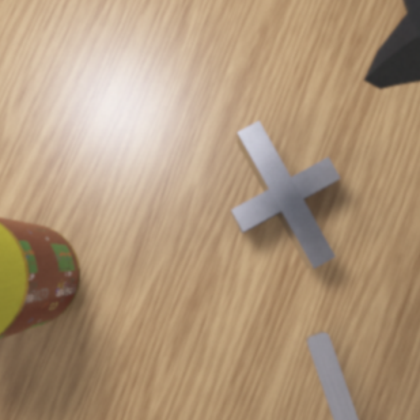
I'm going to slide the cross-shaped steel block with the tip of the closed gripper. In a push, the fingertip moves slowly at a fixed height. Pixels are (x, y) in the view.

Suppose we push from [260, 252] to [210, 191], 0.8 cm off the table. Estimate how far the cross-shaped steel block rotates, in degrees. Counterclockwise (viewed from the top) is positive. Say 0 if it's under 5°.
-41
